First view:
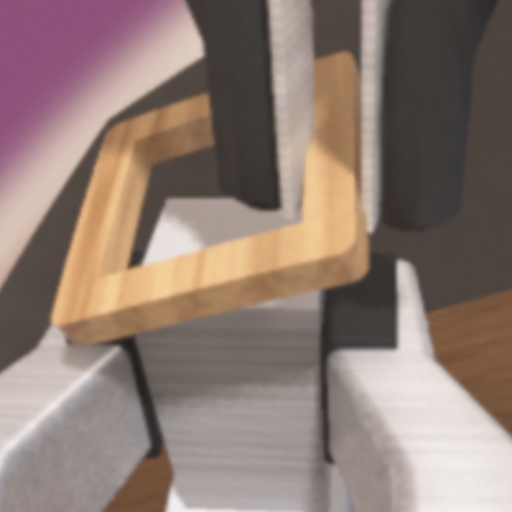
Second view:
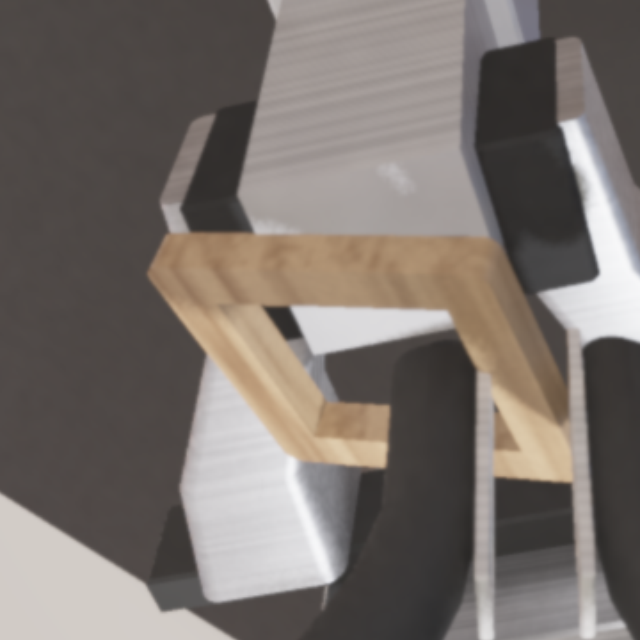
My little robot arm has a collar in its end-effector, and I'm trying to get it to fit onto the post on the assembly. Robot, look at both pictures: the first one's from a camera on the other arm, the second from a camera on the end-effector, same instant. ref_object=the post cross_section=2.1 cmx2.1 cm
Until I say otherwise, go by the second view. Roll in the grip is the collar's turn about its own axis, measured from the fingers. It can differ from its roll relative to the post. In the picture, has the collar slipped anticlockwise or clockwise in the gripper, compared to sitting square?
anticlockwise

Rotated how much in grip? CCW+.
+16°

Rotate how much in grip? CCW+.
-16°

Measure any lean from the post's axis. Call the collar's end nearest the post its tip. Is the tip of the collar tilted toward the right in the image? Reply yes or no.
yes

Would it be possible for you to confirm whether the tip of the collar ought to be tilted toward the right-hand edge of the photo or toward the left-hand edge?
It ought to be tilted toward the left-hand edge.

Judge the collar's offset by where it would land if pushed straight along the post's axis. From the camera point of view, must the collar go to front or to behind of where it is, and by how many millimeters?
To front, 3 mm

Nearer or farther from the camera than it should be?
farther

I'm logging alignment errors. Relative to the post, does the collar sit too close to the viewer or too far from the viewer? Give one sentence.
It sits too far from the viewer.

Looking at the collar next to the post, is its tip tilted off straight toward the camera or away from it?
Its tip is tilted off toward the camera.

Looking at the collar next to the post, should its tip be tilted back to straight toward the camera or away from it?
Its tip should be tilted back away from the camera.

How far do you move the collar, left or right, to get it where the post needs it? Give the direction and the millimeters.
1 mm left

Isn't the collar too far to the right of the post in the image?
Yes

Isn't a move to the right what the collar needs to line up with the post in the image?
No
